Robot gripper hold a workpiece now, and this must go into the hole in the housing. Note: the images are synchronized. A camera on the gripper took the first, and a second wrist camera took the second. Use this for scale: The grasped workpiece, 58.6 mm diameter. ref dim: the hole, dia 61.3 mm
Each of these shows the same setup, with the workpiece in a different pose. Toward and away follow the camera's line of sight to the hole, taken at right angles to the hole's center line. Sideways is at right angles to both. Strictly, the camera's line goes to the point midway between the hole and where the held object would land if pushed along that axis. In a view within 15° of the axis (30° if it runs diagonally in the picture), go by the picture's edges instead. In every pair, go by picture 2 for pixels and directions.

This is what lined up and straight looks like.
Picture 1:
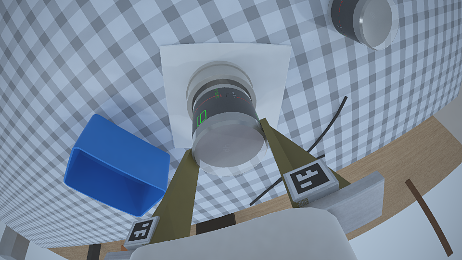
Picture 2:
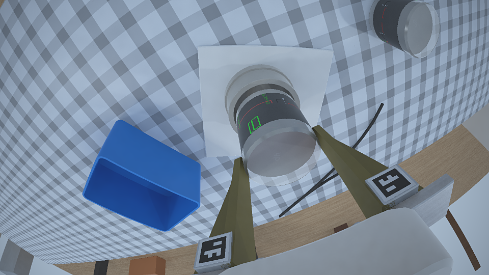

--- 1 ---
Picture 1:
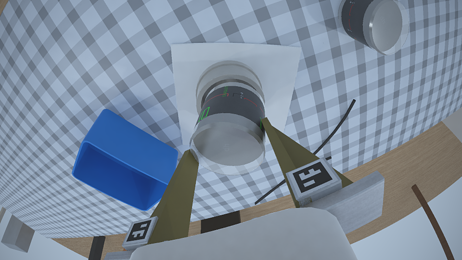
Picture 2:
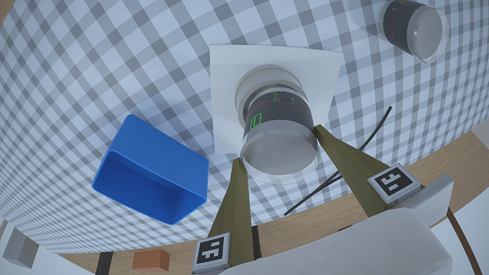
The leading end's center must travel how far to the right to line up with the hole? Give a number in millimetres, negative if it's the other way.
-4.1
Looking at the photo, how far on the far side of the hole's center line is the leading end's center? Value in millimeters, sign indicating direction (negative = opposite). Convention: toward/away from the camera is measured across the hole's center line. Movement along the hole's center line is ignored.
-2.6
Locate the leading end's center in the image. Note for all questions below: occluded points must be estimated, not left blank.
(279, 114)
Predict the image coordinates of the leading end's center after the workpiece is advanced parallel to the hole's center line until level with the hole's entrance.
(277, 108)

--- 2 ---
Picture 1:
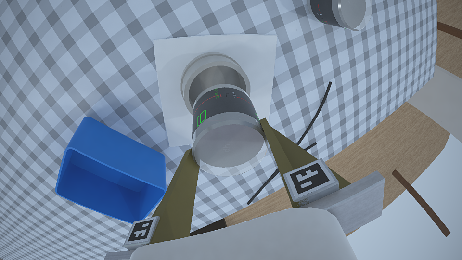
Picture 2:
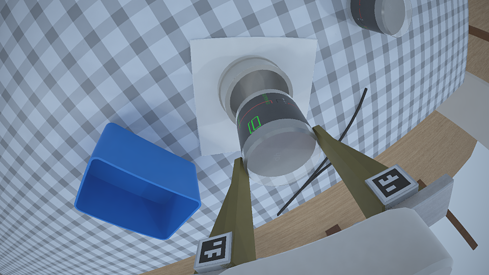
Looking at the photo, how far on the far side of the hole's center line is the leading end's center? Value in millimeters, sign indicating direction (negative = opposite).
8.2
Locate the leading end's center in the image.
(266, 116)
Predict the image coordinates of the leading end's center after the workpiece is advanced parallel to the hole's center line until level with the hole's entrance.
(260, 108)

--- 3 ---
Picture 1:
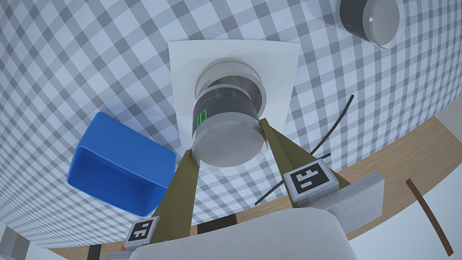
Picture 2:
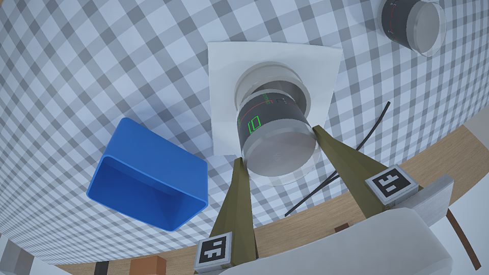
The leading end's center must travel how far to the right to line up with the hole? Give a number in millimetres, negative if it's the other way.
10.2
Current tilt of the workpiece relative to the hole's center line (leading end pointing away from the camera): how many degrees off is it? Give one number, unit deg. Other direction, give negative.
0
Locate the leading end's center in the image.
(267, 116)
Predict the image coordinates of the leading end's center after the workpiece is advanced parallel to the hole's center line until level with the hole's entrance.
(266, 114)
